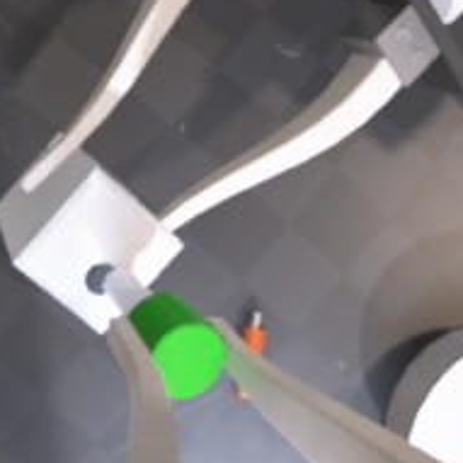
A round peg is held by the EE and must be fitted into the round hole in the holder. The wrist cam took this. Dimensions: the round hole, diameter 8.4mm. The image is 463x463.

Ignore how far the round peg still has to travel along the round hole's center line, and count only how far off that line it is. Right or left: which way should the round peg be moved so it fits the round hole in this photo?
left
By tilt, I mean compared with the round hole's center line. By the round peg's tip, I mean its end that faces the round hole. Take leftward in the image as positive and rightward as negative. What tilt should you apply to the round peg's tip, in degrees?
-6°
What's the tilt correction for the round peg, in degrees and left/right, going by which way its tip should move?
6° right
